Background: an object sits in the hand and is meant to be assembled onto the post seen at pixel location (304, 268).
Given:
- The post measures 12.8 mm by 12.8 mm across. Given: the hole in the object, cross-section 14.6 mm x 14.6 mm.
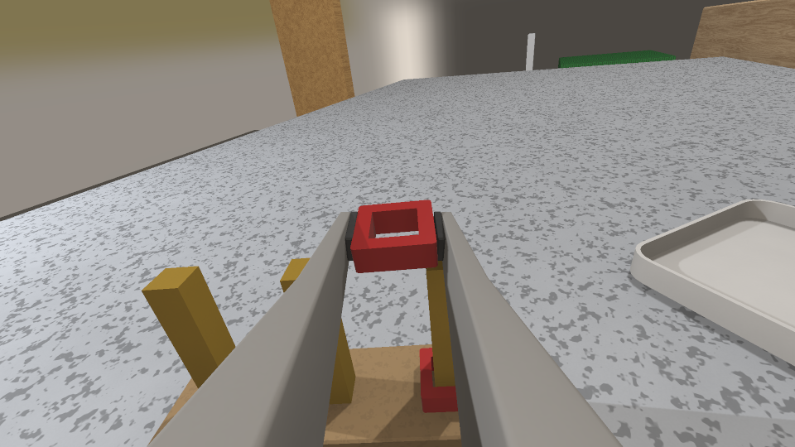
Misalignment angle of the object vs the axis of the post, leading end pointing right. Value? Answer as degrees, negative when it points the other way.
2
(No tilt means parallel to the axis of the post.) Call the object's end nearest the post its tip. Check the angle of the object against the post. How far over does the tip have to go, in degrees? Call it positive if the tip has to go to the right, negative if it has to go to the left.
-2°
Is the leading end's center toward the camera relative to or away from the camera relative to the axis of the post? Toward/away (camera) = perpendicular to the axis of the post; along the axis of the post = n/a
toward
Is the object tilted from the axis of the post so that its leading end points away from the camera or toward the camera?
away
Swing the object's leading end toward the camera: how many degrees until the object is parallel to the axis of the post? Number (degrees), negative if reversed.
6
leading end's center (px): [397, 245]
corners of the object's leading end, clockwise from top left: [363, 227], [432, 221], [438, 267], [355, 274]
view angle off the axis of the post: 58°
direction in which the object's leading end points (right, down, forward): [0.10, 0.82, 0.56]
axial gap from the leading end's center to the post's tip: 7.3 mm
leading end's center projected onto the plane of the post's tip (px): [399, 264]
